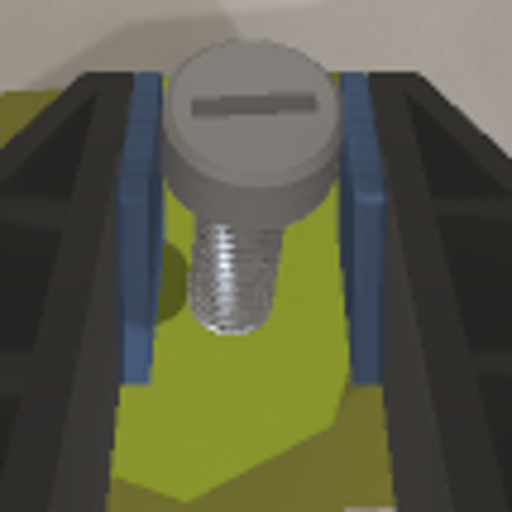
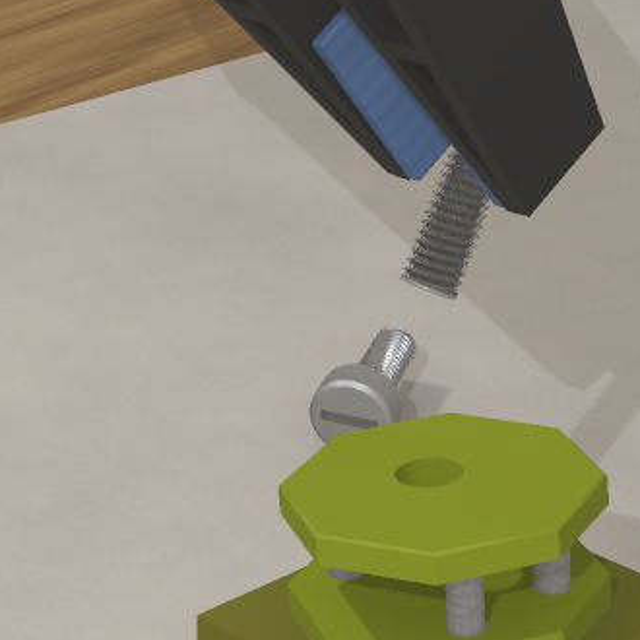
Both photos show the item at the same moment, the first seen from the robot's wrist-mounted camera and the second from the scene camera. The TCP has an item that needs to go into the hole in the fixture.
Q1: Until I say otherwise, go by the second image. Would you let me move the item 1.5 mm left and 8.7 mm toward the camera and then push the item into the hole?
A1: No. That move goes the wrong way. Swing the item's rear end 24.1° left and 16.1° toward the camera, pivoting on its tip. Move the item 1.5 mm left and 8.7 mm away from the camera. Then push it straight in.
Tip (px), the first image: (230, 299)
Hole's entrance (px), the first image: (148, 280)
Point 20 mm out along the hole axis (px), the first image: (146, 264)
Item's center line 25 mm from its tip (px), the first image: (251, 131)
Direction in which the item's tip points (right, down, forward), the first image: [-0.08, 0.74, 0.66]
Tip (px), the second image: (428, 289)
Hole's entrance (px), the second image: (429, 472)
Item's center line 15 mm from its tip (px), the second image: (469, 177)
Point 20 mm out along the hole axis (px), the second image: (419, 335)
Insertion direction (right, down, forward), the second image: [0.03, 0.87, 0.48]
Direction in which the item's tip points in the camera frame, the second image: [-0.36, 0.92, 0.18]
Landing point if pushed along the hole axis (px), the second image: (441, 499)
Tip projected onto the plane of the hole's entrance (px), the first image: (221, 320)
